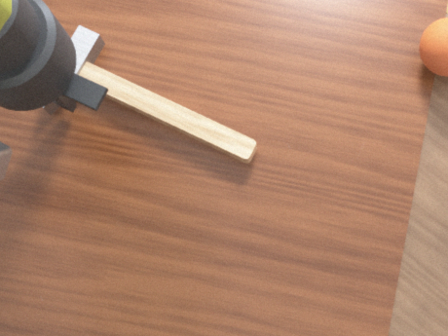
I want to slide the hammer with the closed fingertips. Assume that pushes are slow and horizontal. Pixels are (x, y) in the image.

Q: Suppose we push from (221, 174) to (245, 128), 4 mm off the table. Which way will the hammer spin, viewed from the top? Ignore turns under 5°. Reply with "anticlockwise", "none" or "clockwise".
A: anticlockwise
